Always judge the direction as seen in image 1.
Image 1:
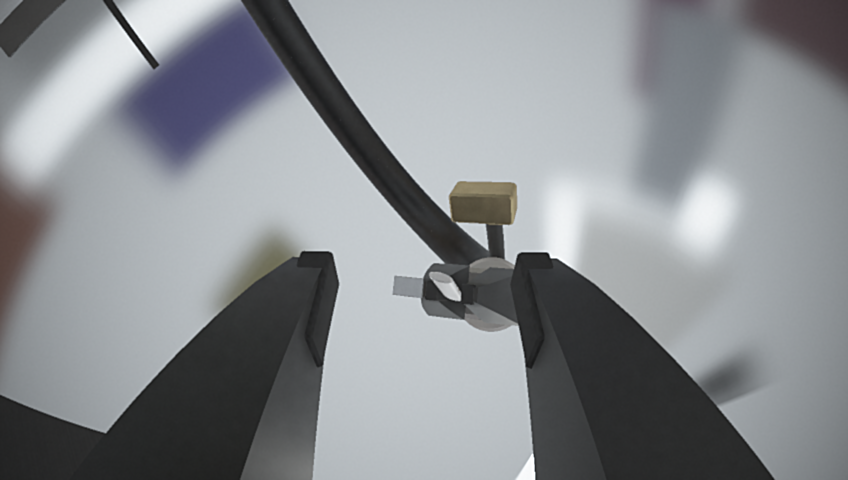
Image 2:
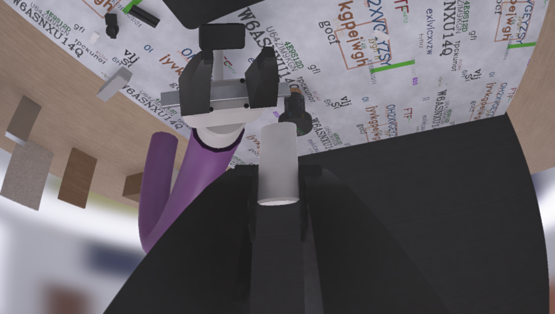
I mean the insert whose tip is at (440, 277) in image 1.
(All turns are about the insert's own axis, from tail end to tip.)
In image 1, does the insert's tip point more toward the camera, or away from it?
Toward
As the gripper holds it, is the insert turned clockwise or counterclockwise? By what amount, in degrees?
13° clockwise
